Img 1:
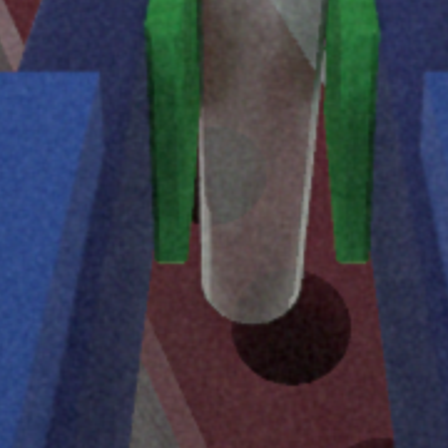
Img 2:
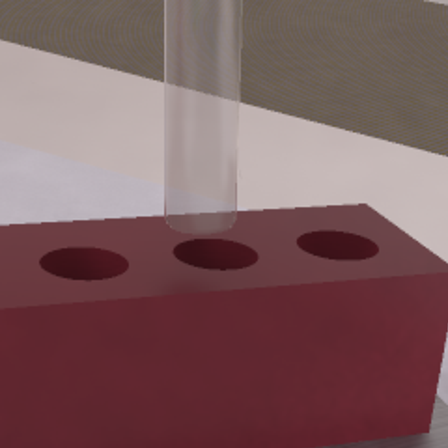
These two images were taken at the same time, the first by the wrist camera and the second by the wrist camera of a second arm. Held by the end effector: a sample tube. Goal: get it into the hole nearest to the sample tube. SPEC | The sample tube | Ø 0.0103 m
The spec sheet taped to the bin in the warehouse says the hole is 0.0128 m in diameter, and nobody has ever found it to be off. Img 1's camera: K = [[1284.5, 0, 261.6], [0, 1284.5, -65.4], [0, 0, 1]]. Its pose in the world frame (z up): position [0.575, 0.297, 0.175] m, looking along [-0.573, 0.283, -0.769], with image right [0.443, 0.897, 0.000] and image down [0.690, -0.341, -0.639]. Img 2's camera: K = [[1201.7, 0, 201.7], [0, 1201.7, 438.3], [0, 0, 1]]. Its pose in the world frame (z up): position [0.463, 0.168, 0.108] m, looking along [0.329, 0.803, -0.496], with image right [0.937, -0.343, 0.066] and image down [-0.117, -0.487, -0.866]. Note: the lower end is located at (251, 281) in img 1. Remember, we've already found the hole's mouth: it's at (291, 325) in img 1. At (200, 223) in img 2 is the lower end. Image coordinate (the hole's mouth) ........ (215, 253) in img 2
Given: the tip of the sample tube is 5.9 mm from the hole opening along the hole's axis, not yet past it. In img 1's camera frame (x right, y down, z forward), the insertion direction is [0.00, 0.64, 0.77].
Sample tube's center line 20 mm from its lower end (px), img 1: (255, 177)

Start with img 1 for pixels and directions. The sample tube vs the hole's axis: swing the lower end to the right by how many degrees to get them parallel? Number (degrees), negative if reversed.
1
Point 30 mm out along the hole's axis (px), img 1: (296, 188)

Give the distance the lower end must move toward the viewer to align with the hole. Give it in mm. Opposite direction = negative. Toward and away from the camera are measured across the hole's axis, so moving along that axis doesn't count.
2.2
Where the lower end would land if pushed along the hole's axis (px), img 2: (197, 262)
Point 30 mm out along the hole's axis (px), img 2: (231, 46)

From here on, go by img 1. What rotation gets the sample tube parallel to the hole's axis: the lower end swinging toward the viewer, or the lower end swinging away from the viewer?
Away

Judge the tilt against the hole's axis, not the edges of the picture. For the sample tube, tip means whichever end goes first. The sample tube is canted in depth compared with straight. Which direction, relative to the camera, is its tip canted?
Toward the camera
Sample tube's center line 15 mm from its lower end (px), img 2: (201, 118)
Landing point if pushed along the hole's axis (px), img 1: (251, 305)
